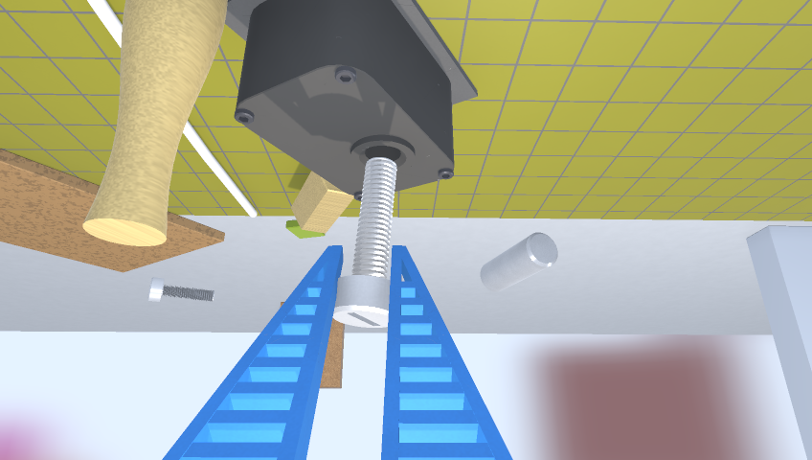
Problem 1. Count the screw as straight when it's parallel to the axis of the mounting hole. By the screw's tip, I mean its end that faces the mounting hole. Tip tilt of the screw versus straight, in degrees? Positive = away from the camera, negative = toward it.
+2.6°
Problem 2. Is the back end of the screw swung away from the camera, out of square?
No
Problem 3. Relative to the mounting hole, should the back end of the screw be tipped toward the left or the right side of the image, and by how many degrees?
Toward the right side, 4.4 degrees
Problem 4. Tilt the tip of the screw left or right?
Left
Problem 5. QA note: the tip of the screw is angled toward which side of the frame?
Right
